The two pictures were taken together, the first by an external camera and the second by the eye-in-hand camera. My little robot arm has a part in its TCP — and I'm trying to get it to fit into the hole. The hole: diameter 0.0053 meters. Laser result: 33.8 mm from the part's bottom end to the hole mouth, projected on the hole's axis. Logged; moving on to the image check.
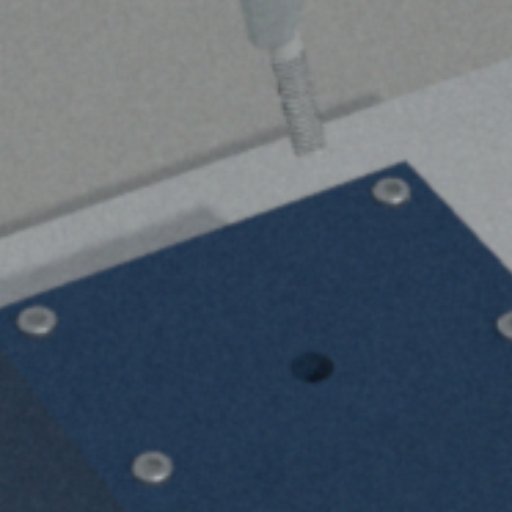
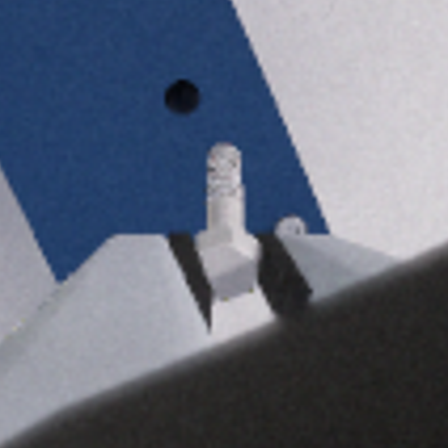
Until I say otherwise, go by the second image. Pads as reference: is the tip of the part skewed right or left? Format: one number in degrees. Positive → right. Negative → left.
7.0

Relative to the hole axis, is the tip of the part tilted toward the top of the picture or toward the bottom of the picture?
up

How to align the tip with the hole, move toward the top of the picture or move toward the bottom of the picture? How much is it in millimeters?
up, 1 mm

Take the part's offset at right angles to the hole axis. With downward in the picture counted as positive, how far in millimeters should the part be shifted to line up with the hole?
-1 mm

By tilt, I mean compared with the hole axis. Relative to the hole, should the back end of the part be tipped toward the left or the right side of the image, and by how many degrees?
Toward the right side, 7.1 degrees

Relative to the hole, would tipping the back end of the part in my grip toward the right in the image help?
Yes

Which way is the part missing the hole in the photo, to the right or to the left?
It's missing it to the right.
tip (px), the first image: (310, 148)
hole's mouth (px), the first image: (312, 367)
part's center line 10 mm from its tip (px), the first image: (291, 72)
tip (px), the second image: (223, 158)
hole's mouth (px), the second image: (182, 98)
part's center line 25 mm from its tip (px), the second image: (226, 268)
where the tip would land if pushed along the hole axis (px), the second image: (188, 102)
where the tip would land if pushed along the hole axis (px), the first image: (307, 372)
